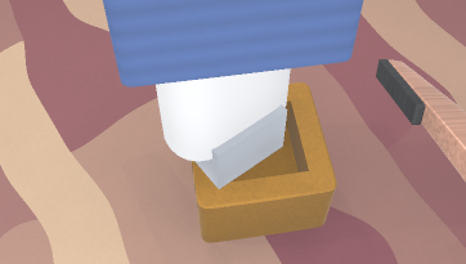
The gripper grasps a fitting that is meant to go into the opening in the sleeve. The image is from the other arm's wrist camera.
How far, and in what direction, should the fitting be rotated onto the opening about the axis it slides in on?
29 degrees clockwise

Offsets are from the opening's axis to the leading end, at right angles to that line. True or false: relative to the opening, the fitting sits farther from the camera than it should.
False

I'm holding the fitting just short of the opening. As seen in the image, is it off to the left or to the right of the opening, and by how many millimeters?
To the left, 6.0 mm
